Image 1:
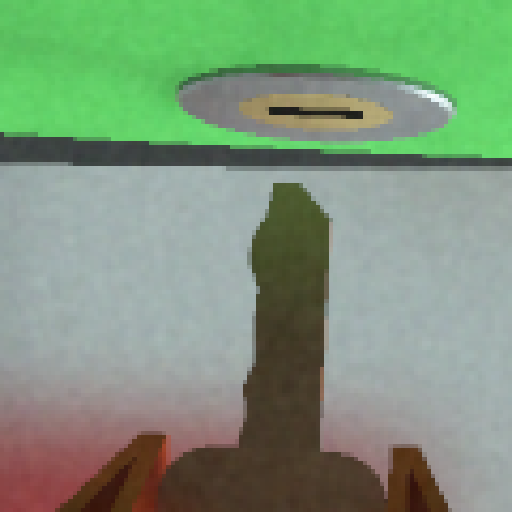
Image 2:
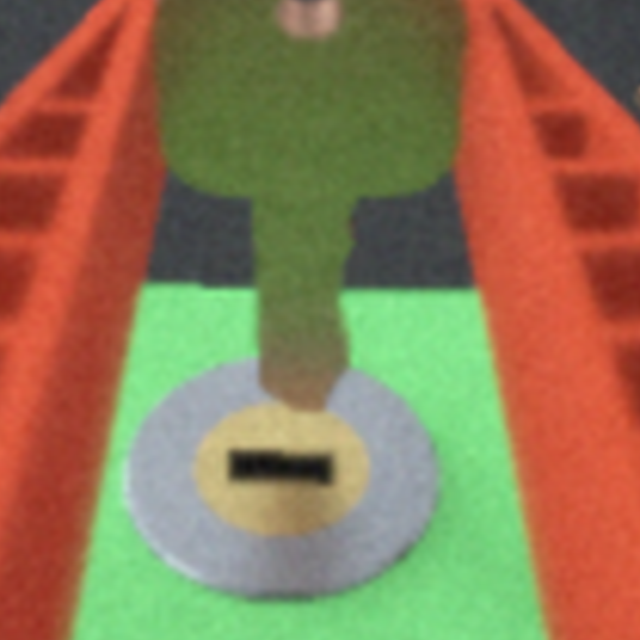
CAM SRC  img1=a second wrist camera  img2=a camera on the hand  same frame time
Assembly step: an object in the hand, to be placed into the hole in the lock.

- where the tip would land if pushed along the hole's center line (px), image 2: (309, 450)
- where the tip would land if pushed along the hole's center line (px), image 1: (292, 115)
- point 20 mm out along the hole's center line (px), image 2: (278, 297)
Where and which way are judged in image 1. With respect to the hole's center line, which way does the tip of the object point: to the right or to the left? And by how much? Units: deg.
0 degrees
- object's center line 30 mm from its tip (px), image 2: (309, 108)
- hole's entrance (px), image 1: (315, 112)
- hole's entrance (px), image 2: (281, 467)
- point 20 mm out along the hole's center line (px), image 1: (305, 335)
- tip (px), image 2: (309, 399)
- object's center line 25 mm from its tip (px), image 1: (274, 466)
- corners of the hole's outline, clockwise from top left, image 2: (228, 449), (336, 452), (335, 485), (226, 482)
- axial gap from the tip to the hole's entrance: 6.4 mm
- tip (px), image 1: (288, 185)
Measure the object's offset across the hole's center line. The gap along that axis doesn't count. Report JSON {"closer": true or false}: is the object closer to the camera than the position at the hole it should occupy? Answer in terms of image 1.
{"closer": false}
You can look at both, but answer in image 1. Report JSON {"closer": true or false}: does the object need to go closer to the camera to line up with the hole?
{"closer": true}
